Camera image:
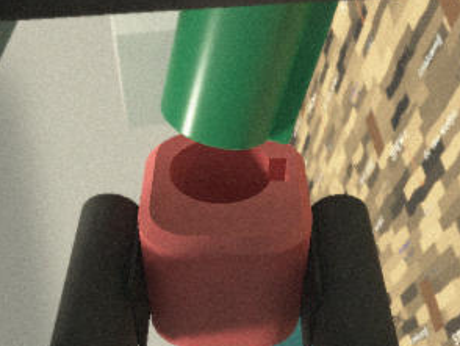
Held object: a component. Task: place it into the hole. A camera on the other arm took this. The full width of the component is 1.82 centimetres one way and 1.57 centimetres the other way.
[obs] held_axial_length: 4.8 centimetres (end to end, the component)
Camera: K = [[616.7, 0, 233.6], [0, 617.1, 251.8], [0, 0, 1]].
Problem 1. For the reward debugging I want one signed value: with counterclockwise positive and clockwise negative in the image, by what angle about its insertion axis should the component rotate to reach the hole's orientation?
5.5°
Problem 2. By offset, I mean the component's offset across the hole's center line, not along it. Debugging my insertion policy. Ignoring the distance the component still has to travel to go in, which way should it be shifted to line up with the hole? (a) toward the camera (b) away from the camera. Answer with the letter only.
b
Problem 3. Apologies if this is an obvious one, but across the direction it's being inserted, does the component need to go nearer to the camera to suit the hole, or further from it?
further
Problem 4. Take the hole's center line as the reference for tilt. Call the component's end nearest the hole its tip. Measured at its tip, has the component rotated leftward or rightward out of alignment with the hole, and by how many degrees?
Leftward, 14.1°
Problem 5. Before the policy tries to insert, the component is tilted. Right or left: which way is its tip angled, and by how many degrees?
Left, 14.1 degrees
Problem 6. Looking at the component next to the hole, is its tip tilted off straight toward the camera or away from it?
Its tip is tilted off toward the camera.
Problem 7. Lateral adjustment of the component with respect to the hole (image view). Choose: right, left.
Right
